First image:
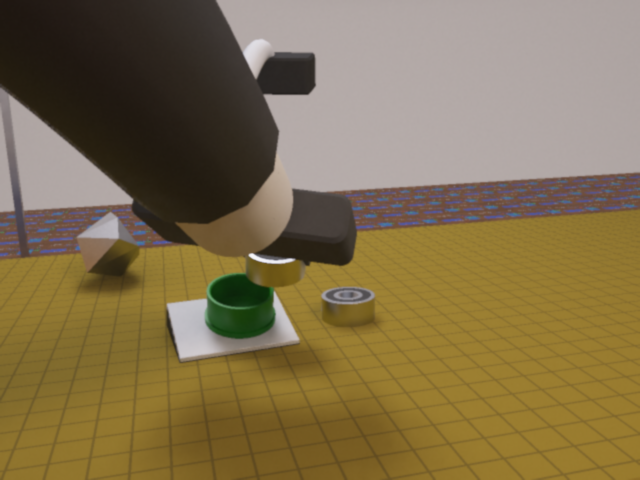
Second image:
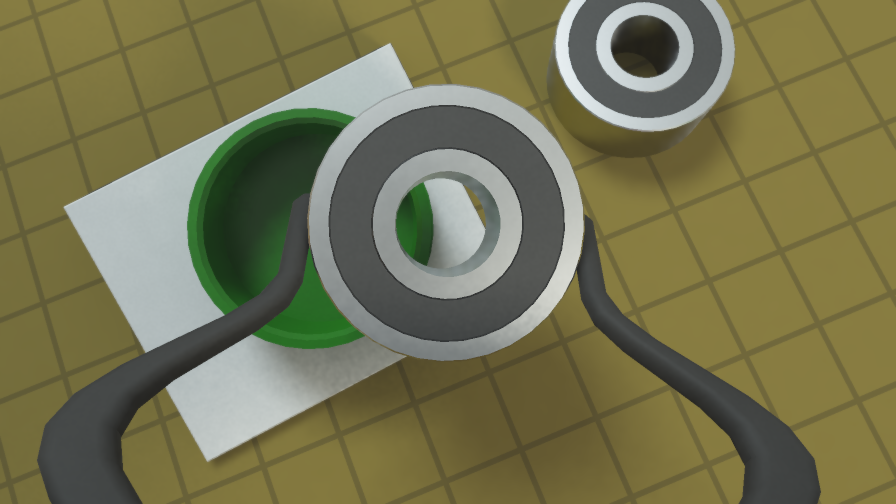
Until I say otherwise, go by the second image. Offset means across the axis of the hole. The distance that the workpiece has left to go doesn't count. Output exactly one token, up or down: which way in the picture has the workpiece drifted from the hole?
up

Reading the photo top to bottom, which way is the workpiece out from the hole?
Toward the top

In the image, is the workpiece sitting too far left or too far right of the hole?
Right
